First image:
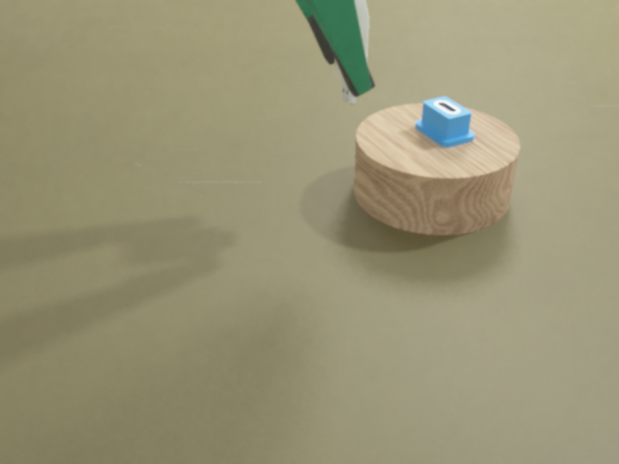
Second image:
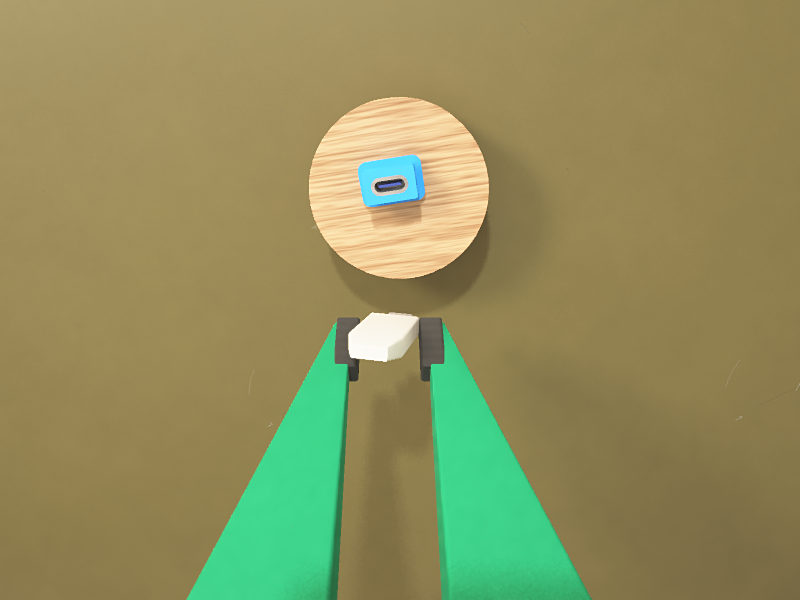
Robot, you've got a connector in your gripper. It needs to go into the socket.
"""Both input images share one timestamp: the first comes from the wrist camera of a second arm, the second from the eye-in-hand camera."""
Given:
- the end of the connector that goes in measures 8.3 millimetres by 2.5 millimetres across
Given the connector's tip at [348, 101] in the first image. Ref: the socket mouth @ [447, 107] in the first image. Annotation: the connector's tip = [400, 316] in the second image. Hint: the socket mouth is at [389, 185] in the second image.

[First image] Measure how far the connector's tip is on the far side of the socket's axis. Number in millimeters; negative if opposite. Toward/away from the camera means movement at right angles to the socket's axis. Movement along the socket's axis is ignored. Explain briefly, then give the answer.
Tip at [348, 101], socket at [447, 107]
Gap along the axis ≈ 9.1 mm
Pushed straight in, it lands at [347, 127]
Its miss has a component of 25.8 px towards the camera
Scale that way ≈ 1.28 px/mm
Offset = 25.8 / 1.28 = 20.2 mm
Final answer: -20.2
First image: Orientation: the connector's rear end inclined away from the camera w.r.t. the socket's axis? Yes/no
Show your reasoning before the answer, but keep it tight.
Tip at [348, 101]
10 mm back along its center line: [350, 70]
If it were straight, that would be at [349, 72]
The difference has a component of 2.7 px away from the camera
At about 1.24 px/mm, that's 2.7 / 1.24 = 2.2 mm
Its rear end leans asin(2.2 / 10) = 13° that way, so its tip points towards the camera
Final answer: Yes
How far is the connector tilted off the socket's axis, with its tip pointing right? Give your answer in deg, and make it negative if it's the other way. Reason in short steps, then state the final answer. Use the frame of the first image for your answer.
Tip at [348, 101]
10 mm back along its center line: [350, 70]
If it were straight, that would be at [349, 72]
The difference has a component of 0.2 px left
At about 3.18 px/mm, that's 0.2 / 3.18 = 0.1 mm
Its rear end leans asin(0.1 / 10) = 1° that way, so its tip points right
Final answer: +1
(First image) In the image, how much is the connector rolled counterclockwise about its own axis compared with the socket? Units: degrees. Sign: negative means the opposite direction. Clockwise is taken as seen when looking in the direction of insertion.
-10
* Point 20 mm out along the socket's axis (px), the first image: [453, 51]
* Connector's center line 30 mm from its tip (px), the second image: [371, 349]
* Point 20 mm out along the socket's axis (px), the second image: [384, 197]
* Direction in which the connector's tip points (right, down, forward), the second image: [0.25, -0.24, 0.94]
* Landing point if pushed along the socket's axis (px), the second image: [402, 306]
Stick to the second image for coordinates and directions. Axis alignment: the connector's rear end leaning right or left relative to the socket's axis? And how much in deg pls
Left, 12 degrees
